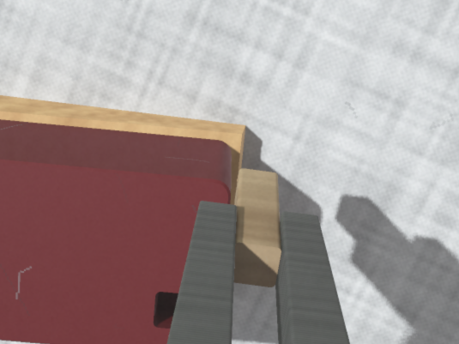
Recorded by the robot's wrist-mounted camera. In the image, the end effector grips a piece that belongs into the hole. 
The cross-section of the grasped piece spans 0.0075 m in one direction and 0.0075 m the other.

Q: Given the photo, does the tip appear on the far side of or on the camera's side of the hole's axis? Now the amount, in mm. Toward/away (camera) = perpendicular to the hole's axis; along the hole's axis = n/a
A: 29.4 mm to the camera's side

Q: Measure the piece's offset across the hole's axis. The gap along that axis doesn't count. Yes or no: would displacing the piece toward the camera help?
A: No

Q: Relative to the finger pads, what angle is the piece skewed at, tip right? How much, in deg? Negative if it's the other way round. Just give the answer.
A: +1

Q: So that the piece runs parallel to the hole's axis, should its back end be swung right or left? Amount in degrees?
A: 1° right

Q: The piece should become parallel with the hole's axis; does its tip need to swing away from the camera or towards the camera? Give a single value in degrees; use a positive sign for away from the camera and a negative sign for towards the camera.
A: +7

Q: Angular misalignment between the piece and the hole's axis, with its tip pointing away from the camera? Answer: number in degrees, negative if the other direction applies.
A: -7

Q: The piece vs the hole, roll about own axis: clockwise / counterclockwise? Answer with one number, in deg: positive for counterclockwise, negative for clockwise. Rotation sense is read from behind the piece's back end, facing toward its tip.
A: -2

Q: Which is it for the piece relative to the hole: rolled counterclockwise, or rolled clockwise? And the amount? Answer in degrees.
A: 2° clockwise

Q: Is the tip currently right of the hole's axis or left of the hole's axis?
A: right

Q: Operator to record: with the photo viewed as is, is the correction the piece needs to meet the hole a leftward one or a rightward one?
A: Leftward
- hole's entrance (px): (174, 311)
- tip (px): (256, 187)
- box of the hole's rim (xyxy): [152, 291, 195, 330]
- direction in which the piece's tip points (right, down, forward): [0.04, -0.38, 0.92]
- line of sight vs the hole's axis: 28°
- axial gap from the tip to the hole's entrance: 3.8 mm
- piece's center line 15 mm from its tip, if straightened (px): (258, 216)
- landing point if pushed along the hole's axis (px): (255, 181)
